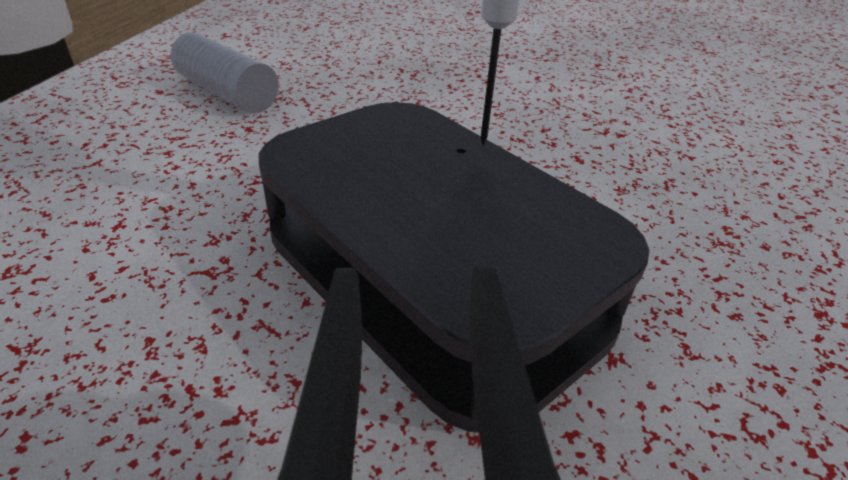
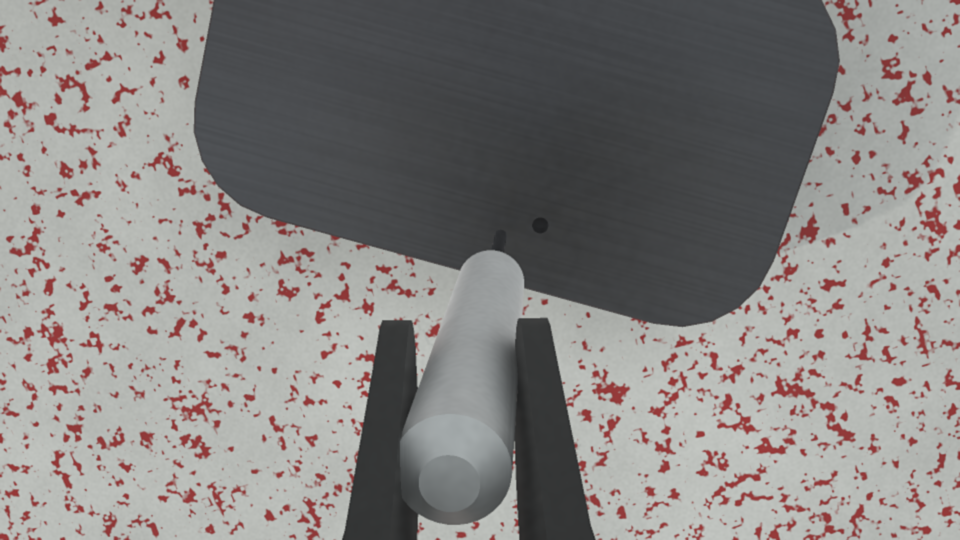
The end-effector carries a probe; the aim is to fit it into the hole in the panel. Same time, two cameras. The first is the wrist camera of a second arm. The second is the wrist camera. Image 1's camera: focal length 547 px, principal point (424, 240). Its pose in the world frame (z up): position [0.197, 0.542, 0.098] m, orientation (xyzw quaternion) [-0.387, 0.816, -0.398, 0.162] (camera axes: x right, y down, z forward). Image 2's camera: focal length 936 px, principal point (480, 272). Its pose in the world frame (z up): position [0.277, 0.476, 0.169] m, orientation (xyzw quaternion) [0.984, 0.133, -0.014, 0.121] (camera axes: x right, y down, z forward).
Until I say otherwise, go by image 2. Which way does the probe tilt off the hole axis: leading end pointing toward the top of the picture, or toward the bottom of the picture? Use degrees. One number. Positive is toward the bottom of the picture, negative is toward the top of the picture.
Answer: 0
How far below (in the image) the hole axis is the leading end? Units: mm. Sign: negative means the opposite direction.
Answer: 0.5
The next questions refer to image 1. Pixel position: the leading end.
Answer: (482, 146)
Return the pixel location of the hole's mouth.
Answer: (461, 151)
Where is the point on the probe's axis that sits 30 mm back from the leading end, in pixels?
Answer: (497, 26)
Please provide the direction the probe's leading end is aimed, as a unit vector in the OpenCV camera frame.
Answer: [-0.04, 0.77, 0.64]
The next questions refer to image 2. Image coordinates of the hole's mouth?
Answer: (540, 225)
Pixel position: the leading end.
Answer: (501, 232)
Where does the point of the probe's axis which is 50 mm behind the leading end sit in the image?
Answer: (482, 325)
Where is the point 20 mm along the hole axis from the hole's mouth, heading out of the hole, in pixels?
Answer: (540, 252)
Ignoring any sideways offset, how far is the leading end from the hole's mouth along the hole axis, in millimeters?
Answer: 3.3 mm
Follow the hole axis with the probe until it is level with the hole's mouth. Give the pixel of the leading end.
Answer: (502, 228)
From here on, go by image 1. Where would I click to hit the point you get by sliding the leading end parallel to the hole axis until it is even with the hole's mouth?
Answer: (481, 157)
